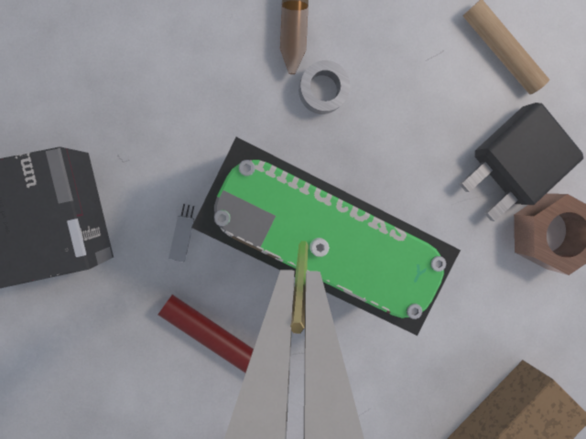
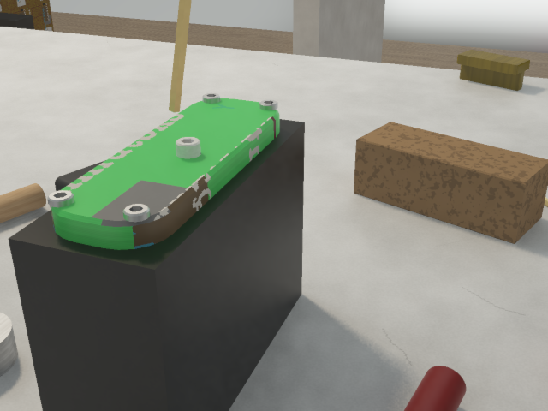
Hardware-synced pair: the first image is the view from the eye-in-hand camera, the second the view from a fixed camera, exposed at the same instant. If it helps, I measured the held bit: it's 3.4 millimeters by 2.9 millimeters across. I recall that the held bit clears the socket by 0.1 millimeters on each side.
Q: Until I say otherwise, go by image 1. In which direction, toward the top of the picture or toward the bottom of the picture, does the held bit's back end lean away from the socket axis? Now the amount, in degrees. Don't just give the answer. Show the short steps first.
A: Tip at [303, 244]
50 mm back along its center line: [299, 297]
If it were straight, that would be at [323, 267]
The difference has a component of 30.7 px toward the bottom of the picture
At about 3.8 px/mm, that's 30.7 / 3.8 = 8.1 mm
Its back end leans asin(8.1 / 50) = 9° that way, so its tip points toward the top of the picture
Answer: down, 9°

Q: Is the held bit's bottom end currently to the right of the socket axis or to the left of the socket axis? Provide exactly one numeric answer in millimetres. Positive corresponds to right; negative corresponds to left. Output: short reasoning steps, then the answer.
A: Tip at [303, 244], socket at [320, 247]
Gap along the axis ≈ 11.8 mm
Pushed straight in, it lands at [300, 241]
Its miss has a component of 20.0 px left
Scale that way ≈ 2.57 px/mm
Offset = 20.0 / 2.57 = 7.8 mm
Answer: -7.8

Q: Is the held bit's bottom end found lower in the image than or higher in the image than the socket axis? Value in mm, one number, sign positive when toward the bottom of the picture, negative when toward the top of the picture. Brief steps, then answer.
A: Tip at [303, 244], socket at [320, 247]
Gap along the axis ≈ 11.8 mm
Pushed straight in, it lands at [300, 241]
Its miss has a component of 7.1 px toward the top of the picture
Scale that way ≈ 2.57 px/mm
Offset = 7.1 / 2.57 = 2.8 mm
Answer: -2.8

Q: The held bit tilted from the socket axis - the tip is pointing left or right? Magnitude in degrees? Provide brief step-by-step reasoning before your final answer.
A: Tip at [303, 244]
50 mm back along its center line: [299, 297]
If it were straight, that would be at [323, 267]
The difference has a component of 23.5 px left
At about 3.82 px/mm, that's 23.5 / 3.82 = 6.2 mm
Its back end leans asin(6.2 / 50) = 7° that way, so its tip points right
Answer: right, 7°
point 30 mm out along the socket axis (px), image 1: [332, 259]
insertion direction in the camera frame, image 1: [-0.08, -0.07, 0.99]
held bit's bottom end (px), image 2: [174, 110]
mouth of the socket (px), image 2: [187, 140]
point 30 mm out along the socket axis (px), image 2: [181, 34]
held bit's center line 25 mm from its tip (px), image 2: [183, 18]
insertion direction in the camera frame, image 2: [0.00, 0.89, 0.45]
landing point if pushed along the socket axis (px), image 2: [177, 151]

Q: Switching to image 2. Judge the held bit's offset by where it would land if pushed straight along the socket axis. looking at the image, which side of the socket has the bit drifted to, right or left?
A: left

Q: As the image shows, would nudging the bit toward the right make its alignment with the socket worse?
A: No
